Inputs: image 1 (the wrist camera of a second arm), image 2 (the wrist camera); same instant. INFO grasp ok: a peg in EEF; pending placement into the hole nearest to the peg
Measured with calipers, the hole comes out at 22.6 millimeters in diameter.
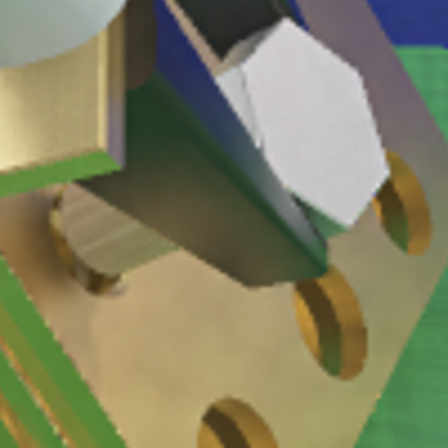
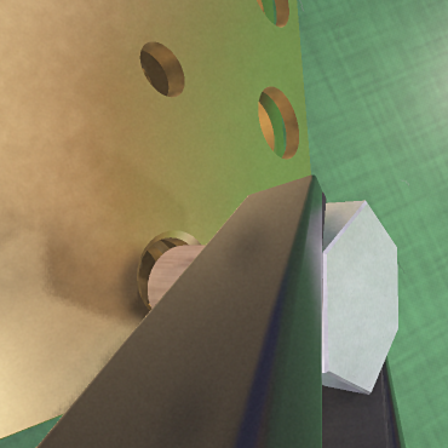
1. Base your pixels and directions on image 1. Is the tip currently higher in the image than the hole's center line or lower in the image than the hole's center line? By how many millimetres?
2.3 mm higher
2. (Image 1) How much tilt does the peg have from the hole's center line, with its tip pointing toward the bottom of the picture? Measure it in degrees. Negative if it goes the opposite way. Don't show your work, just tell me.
2
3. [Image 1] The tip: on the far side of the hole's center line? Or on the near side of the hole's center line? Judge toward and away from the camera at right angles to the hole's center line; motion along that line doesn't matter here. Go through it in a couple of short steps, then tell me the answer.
Image 1: tip at (101, 223), hole at (95, 238)
Image 2: tip at (184, 285), hole at (177, 275)
Let g be the gap along the axis, d the offset away from image 1's camera, and s the offset downward in image 1
s ≈ -2.3 mm
In image 1 it looks 2.5 mm out along the axis: 0.79 g + 0.61 d = 2.5
In image 2 it looks 2.9 mm across the axis (down is positive): -0.97 d + 0.24 s = 2.9
Solving: g = 5.9 mm, d = -3.6 mm
Final answer: Near side
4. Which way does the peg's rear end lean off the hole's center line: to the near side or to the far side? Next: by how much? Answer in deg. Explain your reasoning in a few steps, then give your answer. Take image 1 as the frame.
If it were straight, the peg would be seen about 53° from end-on
It's seen about 48° from end-on
Its rear end leans 53 - 48 = 5° to the near side, so its tip points to the far side
Final answer: 5 deg to the near side
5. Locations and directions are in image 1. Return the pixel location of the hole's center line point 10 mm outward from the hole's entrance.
(130, 223)
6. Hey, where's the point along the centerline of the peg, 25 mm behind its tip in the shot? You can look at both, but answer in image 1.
(189, 182)
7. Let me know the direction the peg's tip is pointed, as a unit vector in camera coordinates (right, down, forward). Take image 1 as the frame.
[-0.60, 0.30, 0.75]
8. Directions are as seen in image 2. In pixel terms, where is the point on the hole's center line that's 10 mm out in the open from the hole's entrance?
(203, 273)
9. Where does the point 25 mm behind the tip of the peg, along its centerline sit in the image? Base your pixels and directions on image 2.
(253, 289)
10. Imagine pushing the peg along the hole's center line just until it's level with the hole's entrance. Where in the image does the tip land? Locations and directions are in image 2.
(169, 286)
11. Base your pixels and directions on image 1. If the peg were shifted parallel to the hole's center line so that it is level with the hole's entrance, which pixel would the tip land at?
(80, 232)
